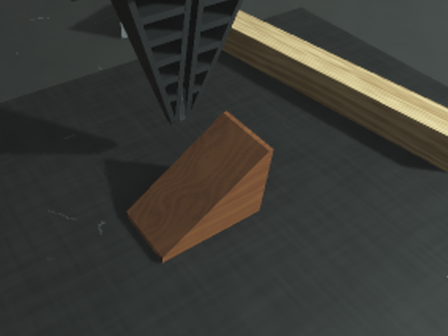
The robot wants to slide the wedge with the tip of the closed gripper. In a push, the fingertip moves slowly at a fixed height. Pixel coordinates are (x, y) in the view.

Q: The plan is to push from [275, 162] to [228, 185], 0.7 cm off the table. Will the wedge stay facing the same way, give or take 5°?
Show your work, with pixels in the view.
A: In the view, it goes mostly left.
The center of mass is at [208, 187]. Projected to the push's height, it's at [207, 196].
The push's line passes through the center of mass.
Pushing left, through the center of mass, slides it with almost no turn.
Answer: Yes
